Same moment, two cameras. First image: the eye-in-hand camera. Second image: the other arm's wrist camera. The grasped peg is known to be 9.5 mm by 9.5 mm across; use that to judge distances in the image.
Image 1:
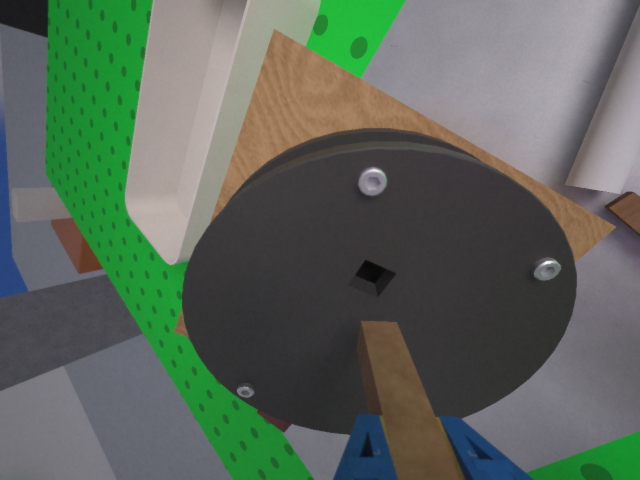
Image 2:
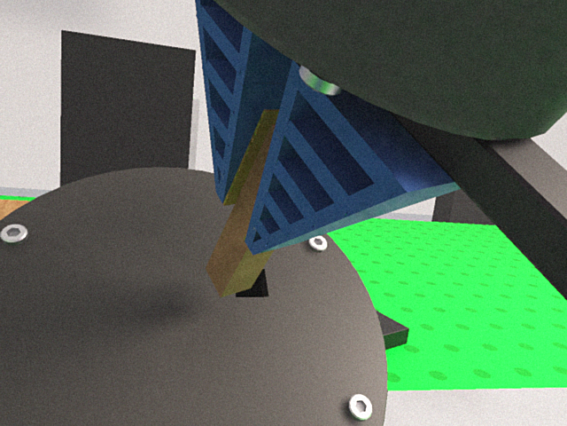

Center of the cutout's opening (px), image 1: (371, 279)
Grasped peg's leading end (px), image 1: (376, 335)
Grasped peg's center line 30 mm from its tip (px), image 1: (411, 456)
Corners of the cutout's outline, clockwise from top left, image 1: (365, 259), (396, 273), (377, 297), (347, 285)
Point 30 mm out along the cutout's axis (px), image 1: (390, 376)
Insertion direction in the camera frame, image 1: [0.04, -0.50, 0.86]
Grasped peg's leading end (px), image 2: (228, 278)
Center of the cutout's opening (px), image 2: (250, 282)
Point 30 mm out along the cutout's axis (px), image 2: (274, 218)
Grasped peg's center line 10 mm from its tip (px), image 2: (239, 256)
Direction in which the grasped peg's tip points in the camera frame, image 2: [-0.38, 0.65, 0.66]
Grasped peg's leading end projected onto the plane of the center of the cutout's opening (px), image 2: (222, 298)
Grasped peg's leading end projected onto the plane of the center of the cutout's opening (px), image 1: (371, 307)
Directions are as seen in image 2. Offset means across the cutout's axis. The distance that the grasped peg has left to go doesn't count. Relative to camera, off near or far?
Near
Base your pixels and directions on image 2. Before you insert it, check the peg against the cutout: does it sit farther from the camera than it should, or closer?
Closer
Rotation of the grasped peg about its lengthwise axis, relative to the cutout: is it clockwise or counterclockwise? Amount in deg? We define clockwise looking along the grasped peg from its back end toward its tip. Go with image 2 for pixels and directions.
Counterclockwise, 23 degrees
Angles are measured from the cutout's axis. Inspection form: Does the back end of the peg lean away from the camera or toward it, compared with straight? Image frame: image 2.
The back end leans 3° away from the camera.
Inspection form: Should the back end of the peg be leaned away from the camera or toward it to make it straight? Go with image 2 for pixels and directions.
The back end should be leaned 3° toward the camera.
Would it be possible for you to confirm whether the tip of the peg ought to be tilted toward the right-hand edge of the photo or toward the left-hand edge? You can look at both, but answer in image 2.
It ought to be tilted toward the right-hand edge.
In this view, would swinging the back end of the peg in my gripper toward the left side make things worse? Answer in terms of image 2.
No
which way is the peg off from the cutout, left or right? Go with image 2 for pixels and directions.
left
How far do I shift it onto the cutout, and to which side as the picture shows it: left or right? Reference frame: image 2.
7 mm to the right
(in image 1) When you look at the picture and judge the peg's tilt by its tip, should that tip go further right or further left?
The tip should go further right.
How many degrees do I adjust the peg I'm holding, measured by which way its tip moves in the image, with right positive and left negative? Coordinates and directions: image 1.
5°
